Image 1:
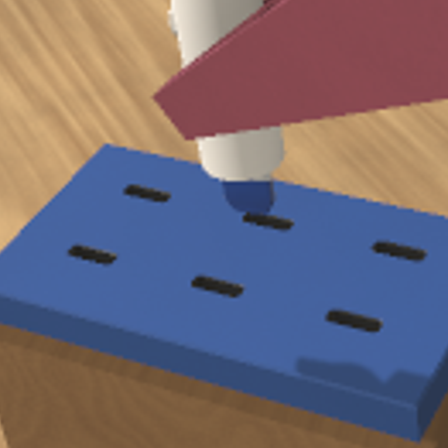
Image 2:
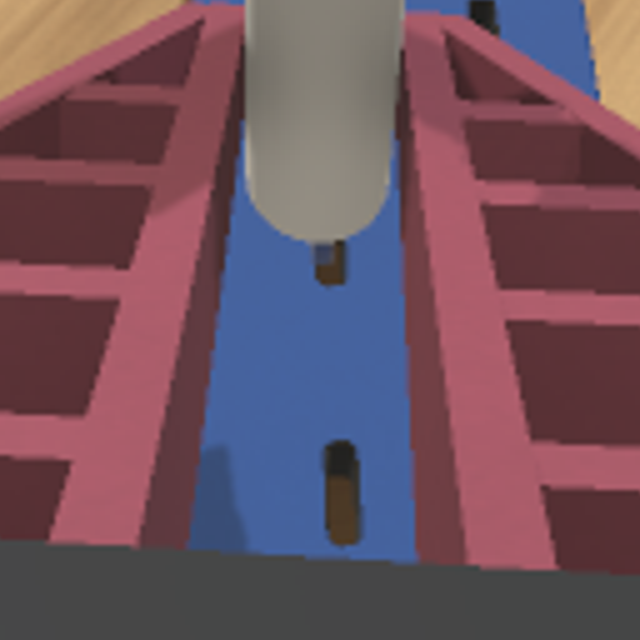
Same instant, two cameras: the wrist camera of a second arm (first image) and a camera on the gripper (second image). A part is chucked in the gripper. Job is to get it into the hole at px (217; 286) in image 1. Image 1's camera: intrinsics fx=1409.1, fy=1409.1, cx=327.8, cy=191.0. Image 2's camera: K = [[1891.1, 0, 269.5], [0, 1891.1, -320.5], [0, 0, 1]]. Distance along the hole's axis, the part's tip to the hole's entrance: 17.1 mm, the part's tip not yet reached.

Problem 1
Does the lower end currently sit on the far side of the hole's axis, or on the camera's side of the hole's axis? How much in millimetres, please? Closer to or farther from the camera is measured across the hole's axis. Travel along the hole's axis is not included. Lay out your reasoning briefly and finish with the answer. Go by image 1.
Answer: Image 1: lower end at (252, 210), hole at (217, 286)
Image 2: lower end at (315, 236), hole at (329, 242)
Let g be the gap along the axis, d the offset away from image 1's camera, and s the offset to the right in image 1
s ≈ 6.2 mm
In image 1 it looks 8.6 mm out along the axis: 0.76 g + 0.65 d - 0.01 s = 8.6
In image 2 it looks -1.1 mm across the axis (right is positive): 0.76 d + 0.65 s = -1.1
Solving: g = 17.2 mm, d = -6.8 mm
=> 6.8 mm to the camera's side
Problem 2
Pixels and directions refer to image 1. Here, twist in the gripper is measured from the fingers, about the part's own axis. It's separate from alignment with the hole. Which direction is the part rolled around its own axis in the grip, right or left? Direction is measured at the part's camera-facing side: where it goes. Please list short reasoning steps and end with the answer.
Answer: Across its lower end, its midline runs from (235, 208) to (269, 212)
Square in the fingers, that would run from (236, 206) to (267, 215)
So it's rolled about 12° right
=> Right
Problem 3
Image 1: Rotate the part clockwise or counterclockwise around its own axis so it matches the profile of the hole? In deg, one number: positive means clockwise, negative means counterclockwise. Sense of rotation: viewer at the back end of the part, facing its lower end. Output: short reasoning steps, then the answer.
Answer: Across its lower end, its midline runs from (235, 208) to (269, 212)
Matched to the hole, that would run from (236, 207) to (268, 214)
So it's rolled about 7° counterclockwise
=> 7
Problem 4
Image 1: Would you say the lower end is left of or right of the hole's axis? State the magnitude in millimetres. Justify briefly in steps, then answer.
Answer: Lower end at (252, 210), hole at (217, 286)
Gap along the axis ≈ 17.1 mm
Pushed straight in, it lands at (268, 309)
Its miss has a component of 45.7 px right
Scale that way ≈ 7.33 px/mm
Offset = 45.7 / 7.33 = 6.2 mm
=> 6.2 mm right
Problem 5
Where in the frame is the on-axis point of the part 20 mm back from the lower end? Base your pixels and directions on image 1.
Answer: (230, 79)
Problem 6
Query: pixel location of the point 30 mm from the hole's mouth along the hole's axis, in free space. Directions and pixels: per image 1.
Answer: (183, 106)
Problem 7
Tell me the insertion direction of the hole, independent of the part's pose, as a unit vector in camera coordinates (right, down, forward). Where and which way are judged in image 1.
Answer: [0.10, 0.79, 0.60]
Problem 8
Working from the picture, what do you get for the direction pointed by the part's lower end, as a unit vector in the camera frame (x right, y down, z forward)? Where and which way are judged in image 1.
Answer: [0.10, 0.79, 0.60]
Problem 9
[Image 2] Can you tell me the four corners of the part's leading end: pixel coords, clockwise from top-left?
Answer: (303, 209), (316, 207), (326, 264), (313, 266)
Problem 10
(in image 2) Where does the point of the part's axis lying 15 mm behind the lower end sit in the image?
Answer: (319, 125)
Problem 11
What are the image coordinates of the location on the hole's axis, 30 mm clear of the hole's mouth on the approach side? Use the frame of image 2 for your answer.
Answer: (340, 33)
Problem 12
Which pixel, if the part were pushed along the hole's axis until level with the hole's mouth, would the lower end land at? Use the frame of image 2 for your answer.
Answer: (310, 344)
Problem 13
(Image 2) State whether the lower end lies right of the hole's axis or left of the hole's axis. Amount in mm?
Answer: 1.2 mm left
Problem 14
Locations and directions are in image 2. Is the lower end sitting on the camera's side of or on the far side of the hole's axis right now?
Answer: Camera's side
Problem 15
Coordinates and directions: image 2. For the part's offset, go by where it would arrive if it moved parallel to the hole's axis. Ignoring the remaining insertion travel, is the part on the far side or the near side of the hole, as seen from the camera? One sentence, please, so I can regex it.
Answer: It is on the near side.
